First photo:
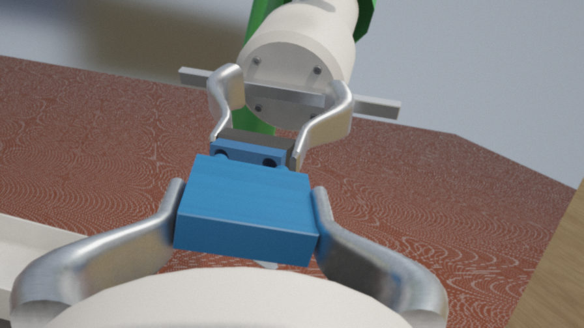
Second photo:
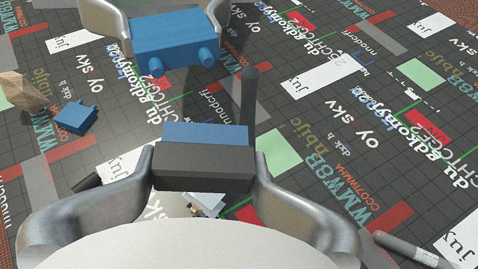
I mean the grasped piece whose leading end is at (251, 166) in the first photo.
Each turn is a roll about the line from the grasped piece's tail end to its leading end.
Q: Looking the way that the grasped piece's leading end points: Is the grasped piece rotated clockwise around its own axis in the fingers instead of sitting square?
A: Yes
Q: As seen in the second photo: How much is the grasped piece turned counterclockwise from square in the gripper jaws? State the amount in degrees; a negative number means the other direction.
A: 8
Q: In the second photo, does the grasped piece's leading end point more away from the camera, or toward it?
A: Toward
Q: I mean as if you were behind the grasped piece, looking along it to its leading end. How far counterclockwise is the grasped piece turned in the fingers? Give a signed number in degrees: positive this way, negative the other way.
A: -8
